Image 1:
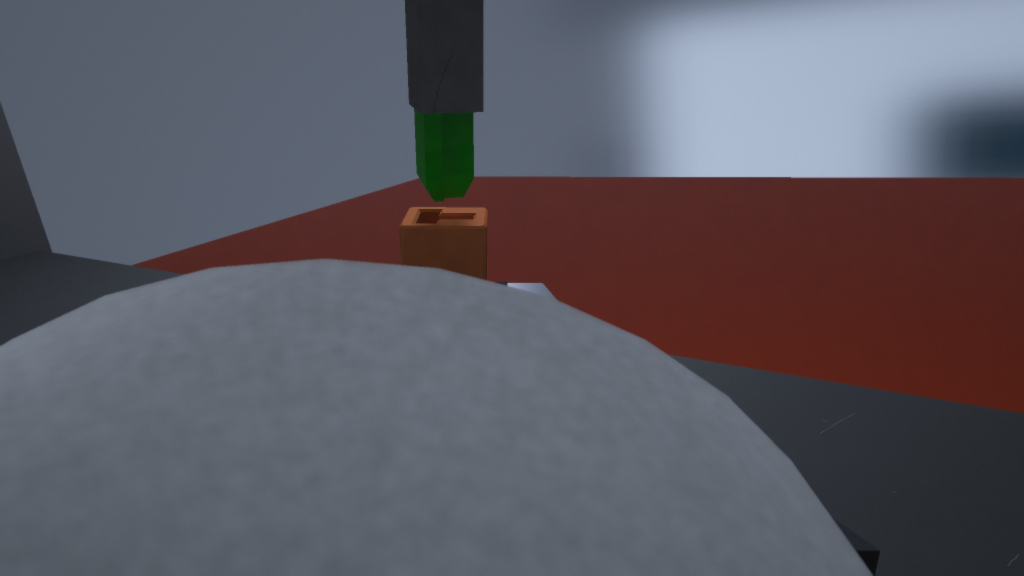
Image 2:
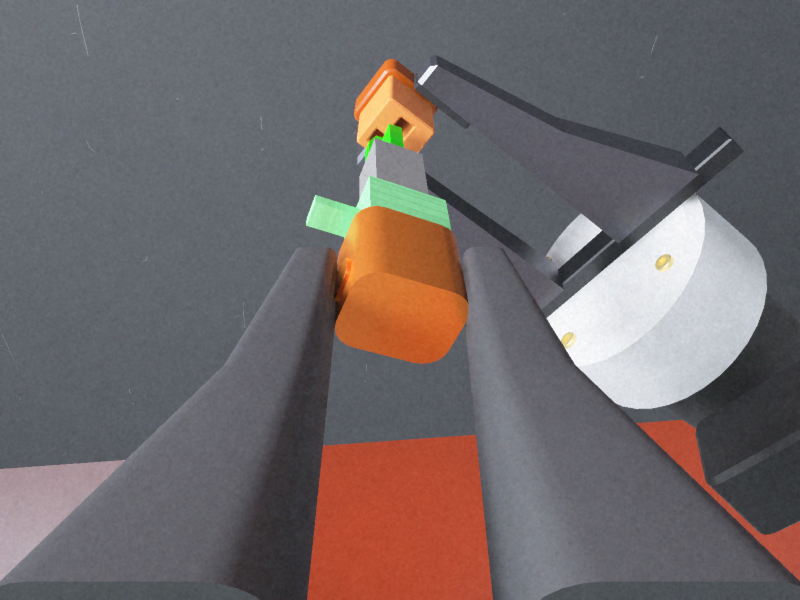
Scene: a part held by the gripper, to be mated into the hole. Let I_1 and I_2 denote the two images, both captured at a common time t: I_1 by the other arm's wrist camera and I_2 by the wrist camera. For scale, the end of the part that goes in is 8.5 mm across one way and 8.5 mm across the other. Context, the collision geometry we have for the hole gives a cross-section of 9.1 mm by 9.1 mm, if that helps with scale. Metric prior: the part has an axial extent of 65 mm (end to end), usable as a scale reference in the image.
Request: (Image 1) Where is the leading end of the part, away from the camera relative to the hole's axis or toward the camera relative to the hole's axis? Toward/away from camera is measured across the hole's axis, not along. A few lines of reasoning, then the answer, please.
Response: Image 1: tip at (447,196), hole at (445,215)
Image 2: tip at (388,135), hole at (395,136)
Let g be the gap along the axis, d the offset away from image 1's camera, and s the offset to the right in image 1
s ≈ 0.3 mm
In image 1 it looks 3.2 mm out along the axis: 0.97 g + 0.23 d = 3.2
In image 2 it looks -1.7 mm across the axis (right is positive): -0.84 d + 0.54 s = -1.7
Solving: g = 2.8 mm, d = 2.2 mm
Answer: away
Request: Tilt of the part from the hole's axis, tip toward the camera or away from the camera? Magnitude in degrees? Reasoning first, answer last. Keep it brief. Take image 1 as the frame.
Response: If it were straight, the part would be seen about 78° from end-on
It's seen about 75° from end-on
Its back end leans 78 - 75 = 3° toward the camera, so its tip points away from the camera
Answer: away, 3°
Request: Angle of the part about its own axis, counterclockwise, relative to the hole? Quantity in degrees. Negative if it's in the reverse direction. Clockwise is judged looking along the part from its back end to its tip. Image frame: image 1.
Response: 16
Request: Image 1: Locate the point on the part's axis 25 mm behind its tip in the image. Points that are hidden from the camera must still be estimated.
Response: (443,37)
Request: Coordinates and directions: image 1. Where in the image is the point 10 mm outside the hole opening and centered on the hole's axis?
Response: (444,154)
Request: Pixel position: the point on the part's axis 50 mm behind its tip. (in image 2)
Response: (397,263)
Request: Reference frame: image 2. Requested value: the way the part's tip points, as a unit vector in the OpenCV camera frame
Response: [-0.05, -0.64, 0.77]
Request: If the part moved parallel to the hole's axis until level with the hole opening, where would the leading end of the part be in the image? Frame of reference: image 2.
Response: (388,130)
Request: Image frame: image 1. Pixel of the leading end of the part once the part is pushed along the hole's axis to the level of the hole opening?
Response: (447,212)
